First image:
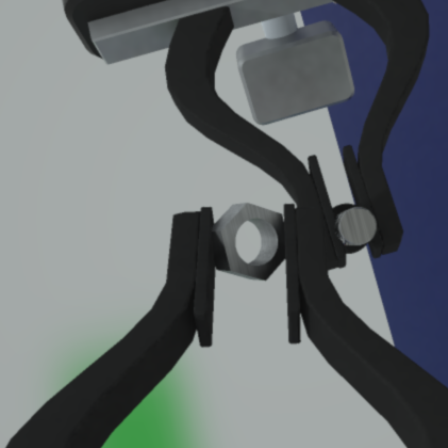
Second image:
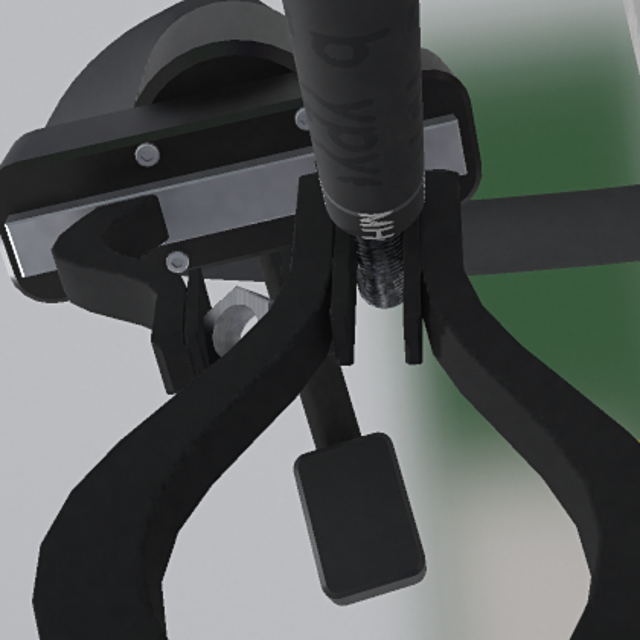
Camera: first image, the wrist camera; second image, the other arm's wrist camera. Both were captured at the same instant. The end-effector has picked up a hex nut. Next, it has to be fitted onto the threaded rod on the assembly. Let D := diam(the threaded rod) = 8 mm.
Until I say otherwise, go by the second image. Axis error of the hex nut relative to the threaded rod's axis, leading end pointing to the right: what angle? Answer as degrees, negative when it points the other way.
-28
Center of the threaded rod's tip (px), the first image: (357, 226)
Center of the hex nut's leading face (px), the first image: (241, 242)
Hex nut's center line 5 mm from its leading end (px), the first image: (252, 241)
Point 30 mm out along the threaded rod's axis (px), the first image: (374, 221)
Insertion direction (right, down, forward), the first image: [0.01, 0.03, 1.00]
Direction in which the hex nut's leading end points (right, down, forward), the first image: [-0.47, 0.03, 0.88]
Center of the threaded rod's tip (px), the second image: (385, 284)
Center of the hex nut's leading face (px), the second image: (235, 332)
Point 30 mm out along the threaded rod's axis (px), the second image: (393, 353)
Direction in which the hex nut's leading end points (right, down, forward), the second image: [-0.49, -0.29, -0.82]
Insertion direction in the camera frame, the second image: [-0.04, -0.47, -0.88]
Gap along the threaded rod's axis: 10.2 mm
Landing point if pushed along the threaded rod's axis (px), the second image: (223, 307)
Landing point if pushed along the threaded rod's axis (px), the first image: (244, 242)
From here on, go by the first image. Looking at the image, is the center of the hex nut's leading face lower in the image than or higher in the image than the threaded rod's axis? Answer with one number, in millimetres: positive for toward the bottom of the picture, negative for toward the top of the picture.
3.3
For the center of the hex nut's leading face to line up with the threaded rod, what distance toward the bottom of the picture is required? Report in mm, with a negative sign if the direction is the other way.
-3.3
